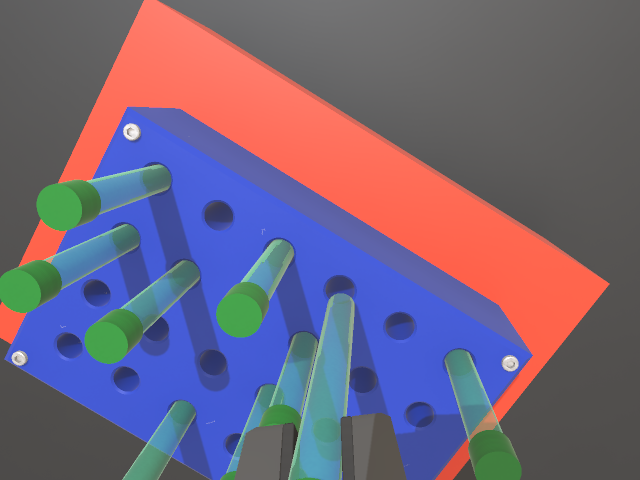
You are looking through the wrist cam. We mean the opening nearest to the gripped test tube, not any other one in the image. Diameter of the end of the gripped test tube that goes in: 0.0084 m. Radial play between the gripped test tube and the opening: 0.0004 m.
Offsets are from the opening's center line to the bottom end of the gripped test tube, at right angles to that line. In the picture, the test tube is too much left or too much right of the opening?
Too much right
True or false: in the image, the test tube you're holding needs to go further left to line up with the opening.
True
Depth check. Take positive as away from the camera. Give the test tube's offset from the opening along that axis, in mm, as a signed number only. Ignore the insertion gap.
+2.9
